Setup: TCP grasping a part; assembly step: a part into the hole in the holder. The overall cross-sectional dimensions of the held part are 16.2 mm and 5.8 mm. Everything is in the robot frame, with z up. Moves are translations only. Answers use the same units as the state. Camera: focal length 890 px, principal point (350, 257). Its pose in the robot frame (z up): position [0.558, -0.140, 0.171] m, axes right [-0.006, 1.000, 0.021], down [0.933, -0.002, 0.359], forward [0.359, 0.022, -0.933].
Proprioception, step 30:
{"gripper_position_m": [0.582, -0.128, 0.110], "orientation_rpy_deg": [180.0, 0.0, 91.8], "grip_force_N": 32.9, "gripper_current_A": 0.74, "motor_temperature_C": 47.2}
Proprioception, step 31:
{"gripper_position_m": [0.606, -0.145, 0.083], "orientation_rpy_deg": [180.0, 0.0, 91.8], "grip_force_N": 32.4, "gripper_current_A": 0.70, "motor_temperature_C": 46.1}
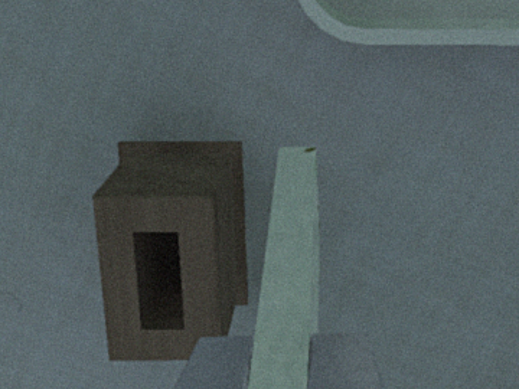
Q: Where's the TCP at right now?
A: [0.606, -0.145, 0.083]
